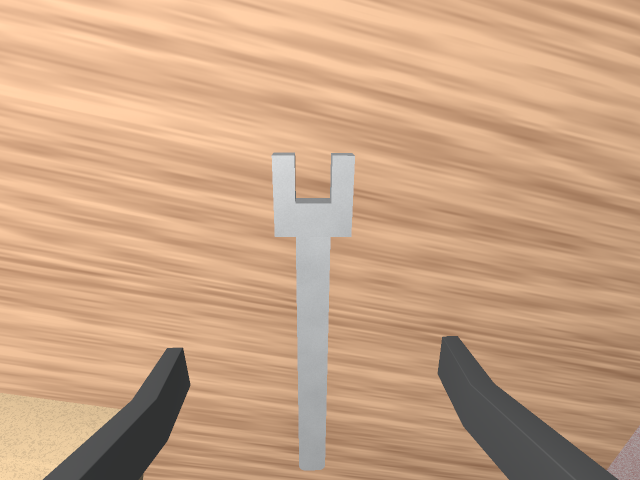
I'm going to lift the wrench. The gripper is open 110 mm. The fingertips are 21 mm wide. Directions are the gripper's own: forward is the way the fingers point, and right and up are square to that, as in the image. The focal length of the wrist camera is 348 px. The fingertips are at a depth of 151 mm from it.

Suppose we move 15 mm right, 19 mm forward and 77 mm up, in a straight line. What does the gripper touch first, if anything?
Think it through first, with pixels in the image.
Path of the gripper's tip: (314, 361) to (345, 174)
Height above the table: 57 mm to 39 mm
Nothing is in the way.
Answer: Nothing

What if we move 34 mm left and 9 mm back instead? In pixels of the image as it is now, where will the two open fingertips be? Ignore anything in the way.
(94, 386) and (365, 374)

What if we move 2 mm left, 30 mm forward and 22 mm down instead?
(207, 359) and (411, 351)

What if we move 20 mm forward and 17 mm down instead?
(205, 365) and (422, 355)
